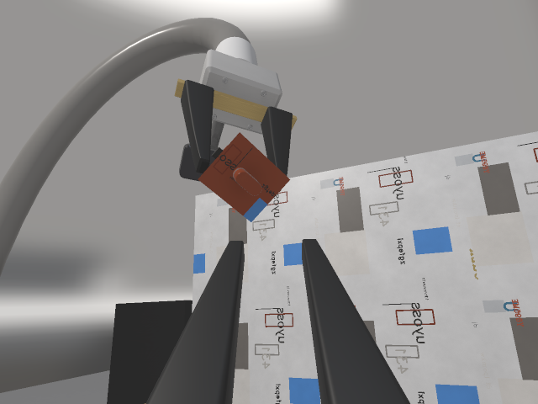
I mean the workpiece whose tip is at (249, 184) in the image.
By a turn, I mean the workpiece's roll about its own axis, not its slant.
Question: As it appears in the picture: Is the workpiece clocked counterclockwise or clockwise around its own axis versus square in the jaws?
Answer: Clockwise
